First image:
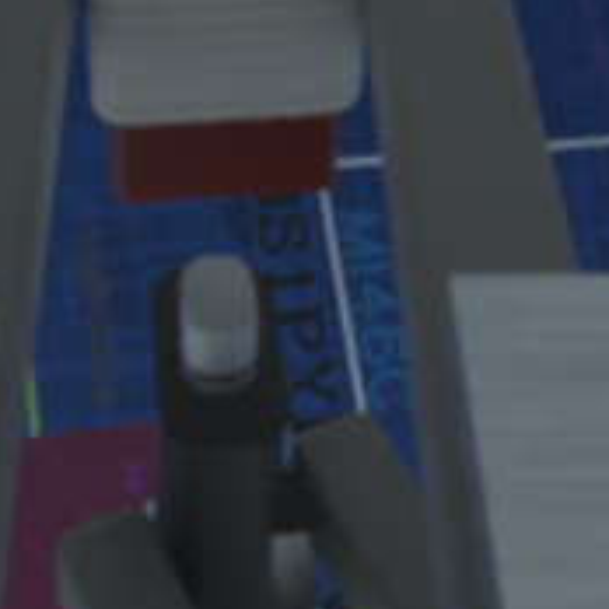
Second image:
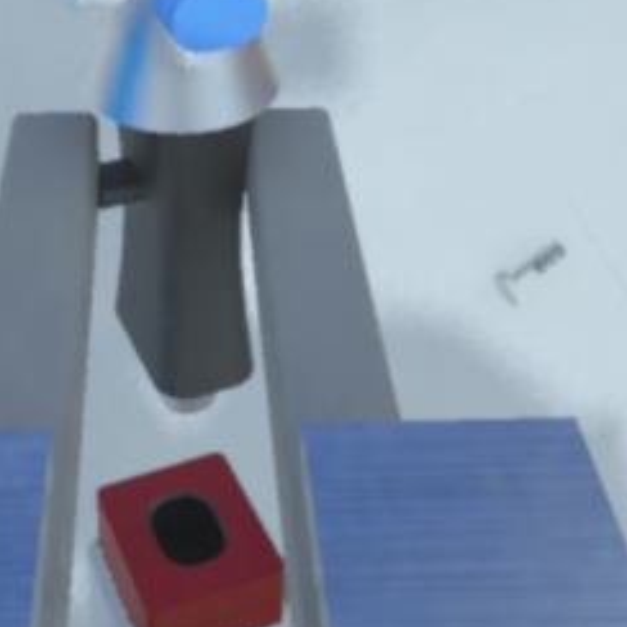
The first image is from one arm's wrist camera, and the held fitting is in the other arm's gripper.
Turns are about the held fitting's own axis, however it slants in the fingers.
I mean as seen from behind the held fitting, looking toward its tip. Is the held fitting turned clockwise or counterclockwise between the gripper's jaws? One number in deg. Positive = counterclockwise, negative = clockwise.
20
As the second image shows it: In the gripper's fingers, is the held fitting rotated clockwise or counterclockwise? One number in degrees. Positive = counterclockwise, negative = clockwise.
20
